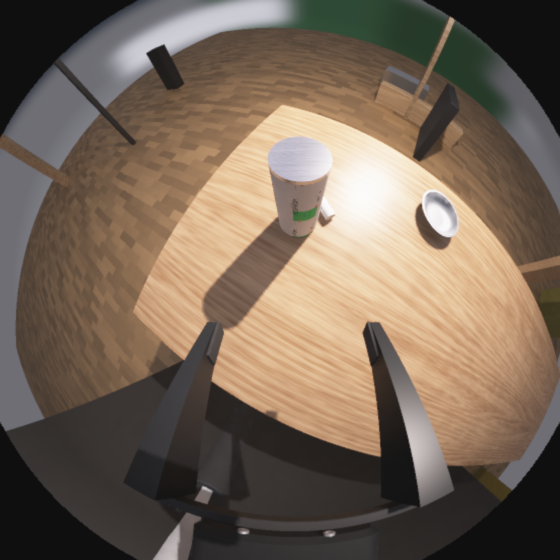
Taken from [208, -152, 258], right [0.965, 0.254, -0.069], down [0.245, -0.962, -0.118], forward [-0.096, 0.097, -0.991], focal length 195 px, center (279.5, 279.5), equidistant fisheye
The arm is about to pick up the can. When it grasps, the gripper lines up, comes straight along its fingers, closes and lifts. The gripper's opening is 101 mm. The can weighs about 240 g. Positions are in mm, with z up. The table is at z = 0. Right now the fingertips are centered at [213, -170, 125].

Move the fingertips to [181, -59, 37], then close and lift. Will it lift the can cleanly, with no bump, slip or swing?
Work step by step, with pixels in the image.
Open fingertips: [249, 223] and [331, 222]
Their height above the table: 37 mm
Way in: clear.
The fingers overlap it by 18 mm from their tips.
They meet a corner or a slope.
That's too steep for friction to hold.
Answer: No.

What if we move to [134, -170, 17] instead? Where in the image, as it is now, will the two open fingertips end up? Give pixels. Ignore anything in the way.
[198, 299] and [272, 301]

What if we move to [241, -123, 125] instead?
[277, 273] and [408, 273]

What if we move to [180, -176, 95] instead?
[200, 318] and [313, 321]

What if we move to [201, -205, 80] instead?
[219, 352] and [325, 355]
